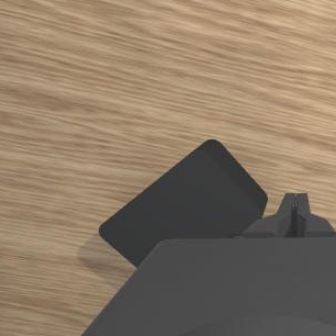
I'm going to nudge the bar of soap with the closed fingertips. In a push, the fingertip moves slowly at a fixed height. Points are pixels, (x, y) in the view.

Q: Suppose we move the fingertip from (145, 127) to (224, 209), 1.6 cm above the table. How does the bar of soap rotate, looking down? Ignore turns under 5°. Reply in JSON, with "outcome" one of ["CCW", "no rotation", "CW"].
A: {"outcome": "CW"}
